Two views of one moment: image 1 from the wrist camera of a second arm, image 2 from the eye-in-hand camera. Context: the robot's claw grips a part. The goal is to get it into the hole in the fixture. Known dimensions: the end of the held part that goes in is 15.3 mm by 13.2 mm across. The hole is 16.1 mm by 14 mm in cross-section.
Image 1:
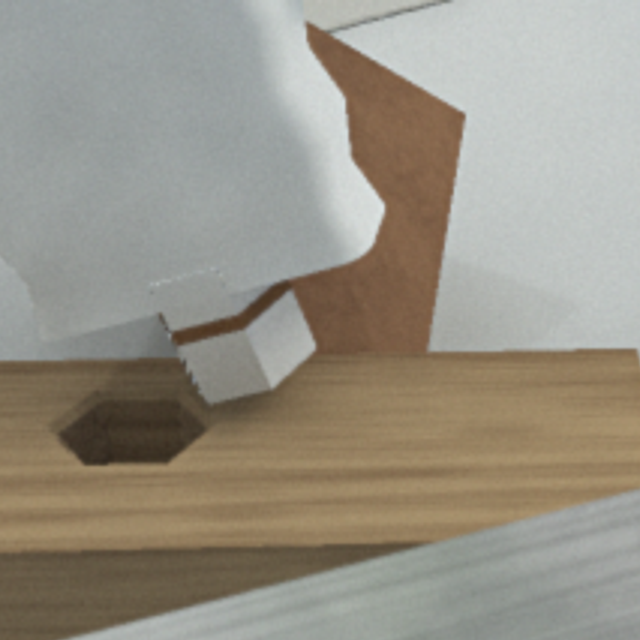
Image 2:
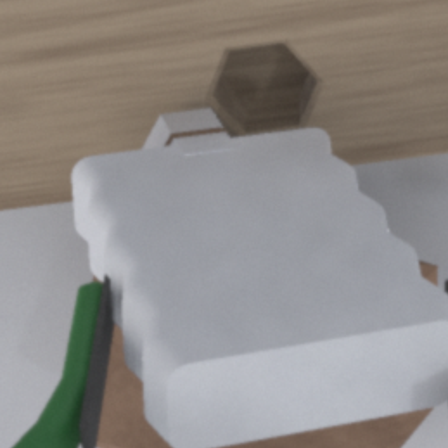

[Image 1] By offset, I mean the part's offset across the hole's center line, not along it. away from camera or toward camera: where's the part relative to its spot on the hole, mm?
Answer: away from camera, 4 mm

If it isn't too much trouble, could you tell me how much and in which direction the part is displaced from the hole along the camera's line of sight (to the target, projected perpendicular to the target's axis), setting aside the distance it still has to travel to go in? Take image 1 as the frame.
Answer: 4 mm away from the camera

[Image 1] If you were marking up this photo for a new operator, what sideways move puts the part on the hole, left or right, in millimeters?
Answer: Left, 14 mm

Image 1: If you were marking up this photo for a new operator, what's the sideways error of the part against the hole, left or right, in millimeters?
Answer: Right, 14 mm

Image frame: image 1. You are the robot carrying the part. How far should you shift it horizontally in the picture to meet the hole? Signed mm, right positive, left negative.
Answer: -14 mm

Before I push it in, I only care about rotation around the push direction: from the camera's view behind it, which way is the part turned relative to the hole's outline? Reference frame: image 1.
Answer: Clockwise

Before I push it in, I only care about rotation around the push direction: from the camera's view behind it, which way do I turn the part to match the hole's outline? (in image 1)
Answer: Counterclockwise

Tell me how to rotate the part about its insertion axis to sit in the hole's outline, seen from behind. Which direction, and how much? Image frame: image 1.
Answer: Counterclockwise, 10 degrees

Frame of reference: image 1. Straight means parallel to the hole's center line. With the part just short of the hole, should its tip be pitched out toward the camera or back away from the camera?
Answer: Back away from the camera

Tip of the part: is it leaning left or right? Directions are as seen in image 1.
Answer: Right.

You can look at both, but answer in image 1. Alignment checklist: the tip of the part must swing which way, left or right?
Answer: left
